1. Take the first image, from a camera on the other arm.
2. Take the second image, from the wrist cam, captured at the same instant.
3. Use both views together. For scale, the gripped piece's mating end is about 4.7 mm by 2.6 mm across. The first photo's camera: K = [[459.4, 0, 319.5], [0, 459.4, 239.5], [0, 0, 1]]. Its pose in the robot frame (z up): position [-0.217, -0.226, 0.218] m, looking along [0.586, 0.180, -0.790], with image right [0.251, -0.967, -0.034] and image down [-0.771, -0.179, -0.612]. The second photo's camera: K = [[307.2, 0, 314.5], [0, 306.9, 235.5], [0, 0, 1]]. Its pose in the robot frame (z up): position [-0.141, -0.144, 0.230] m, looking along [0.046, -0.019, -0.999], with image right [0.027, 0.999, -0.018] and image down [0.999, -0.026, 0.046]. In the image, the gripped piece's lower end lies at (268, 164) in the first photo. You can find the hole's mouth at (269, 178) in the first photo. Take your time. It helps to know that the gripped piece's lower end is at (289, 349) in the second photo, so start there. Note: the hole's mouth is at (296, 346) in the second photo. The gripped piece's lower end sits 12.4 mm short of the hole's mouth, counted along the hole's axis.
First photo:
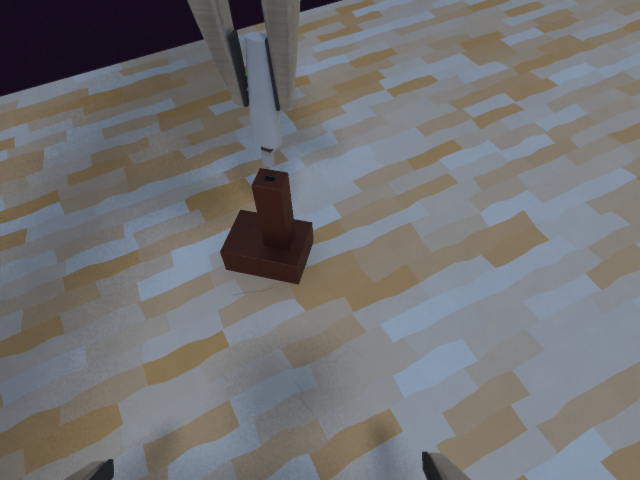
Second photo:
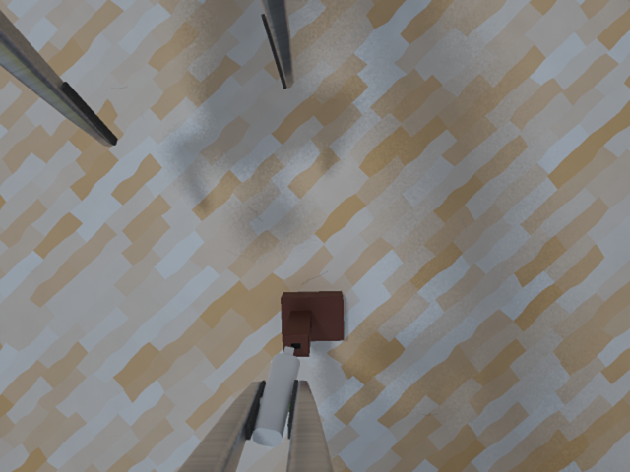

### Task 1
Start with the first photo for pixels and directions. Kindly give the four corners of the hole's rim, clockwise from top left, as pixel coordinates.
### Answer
(265, 175), (275, 177), (273, 181), (263, 179)
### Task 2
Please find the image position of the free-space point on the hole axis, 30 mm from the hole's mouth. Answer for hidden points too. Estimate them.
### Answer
(261, 127)
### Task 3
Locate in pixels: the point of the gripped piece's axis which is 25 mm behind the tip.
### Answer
(264, 115)
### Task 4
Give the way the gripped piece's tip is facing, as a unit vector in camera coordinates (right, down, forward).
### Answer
[-0.02, 0.67, 0.74]
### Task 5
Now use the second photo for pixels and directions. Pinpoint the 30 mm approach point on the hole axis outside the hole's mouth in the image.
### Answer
(290, 373)
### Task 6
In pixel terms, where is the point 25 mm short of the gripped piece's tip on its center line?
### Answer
(282, 378)
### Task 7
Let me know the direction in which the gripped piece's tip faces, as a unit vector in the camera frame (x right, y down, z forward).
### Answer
[0.05, -0.13, 0.99]
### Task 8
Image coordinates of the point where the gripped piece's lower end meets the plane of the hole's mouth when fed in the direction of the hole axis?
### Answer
(291, 340)
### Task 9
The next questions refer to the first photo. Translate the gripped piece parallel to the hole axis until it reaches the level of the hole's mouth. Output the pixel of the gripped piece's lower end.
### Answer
(271, 184)
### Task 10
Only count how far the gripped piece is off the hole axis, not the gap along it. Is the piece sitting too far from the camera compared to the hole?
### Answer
No
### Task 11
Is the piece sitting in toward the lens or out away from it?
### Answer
in
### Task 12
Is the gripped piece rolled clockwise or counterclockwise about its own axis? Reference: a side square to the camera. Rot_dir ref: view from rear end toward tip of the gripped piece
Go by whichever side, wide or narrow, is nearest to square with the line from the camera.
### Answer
Clockwise
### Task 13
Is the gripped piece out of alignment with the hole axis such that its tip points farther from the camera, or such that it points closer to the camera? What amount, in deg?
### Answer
4° closer
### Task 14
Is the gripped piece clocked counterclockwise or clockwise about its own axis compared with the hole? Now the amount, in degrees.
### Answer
Unclear from this view: somewhere between 20° clockwise and 8° counterclockwise. I'd look again from closer, or from another side.
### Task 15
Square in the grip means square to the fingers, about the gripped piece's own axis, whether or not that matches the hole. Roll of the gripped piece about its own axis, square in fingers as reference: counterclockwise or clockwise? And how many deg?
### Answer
Hard to tell from this view: probably between 22° clockwise and 6° counterclockwise. A closer look or another angle would help.
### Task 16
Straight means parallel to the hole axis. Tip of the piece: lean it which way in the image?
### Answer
Right
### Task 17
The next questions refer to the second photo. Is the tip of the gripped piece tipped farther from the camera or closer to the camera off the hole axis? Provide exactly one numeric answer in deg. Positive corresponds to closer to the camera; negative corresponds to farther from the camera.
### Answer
5
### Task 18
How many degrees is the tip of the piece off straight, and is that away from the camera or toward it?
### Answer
5°, toward the camera
